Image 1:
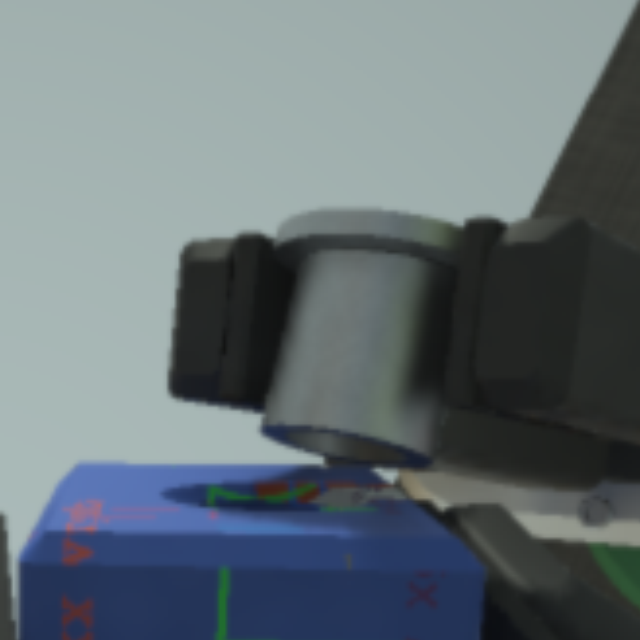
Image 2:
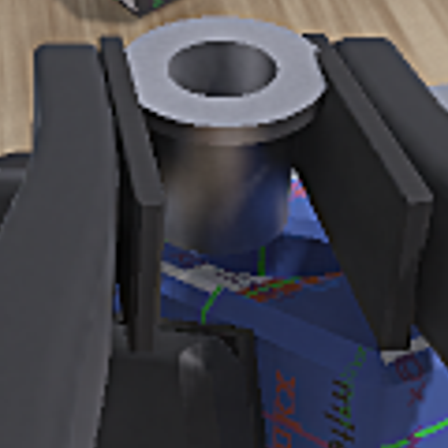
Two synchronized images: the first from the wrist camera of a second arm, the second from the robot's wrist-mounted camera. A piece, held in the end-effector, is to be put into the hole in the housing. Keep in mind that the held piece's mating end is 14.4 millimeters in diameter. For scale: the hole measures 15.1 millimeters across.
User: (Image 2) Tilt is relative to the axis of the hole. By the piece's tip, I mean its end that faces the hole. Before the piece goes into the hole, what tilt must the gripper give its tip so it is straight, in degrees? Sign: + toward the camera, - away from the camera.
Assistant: +18°
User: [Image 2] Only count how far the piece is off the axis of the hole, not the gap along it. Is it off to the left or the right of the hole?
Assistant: left
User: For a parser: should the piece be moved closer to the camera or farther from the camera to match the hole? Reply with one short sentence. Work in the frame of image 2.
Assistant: It should be moved farther from the camera.
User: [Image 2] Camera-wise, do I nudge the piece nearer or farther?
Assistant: farther
